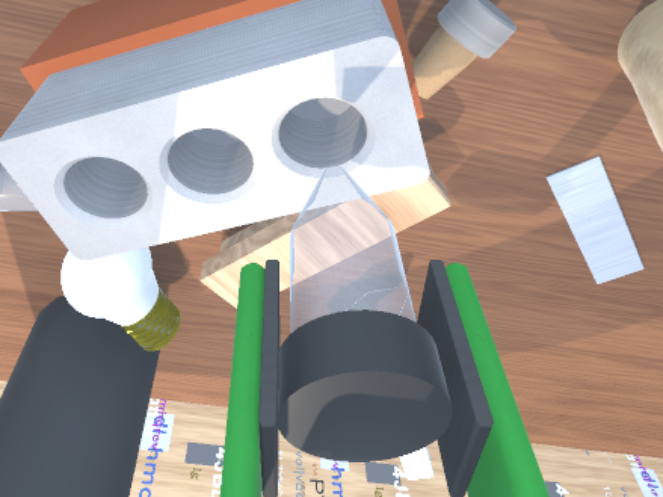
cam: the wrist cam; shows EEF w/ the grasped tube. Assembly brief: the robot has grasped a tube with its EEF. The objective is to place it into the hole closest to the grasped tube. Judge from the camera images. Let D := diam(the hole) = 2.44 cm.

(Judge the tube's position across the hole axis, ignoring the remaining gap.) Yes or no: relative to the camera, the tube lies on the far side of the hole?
Yes
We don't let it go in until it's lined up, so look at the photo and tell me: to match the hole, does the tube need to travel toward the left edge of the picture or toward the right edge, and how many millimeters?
Toward the left edge, 2 mm
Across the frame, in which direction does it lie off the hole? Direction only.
right
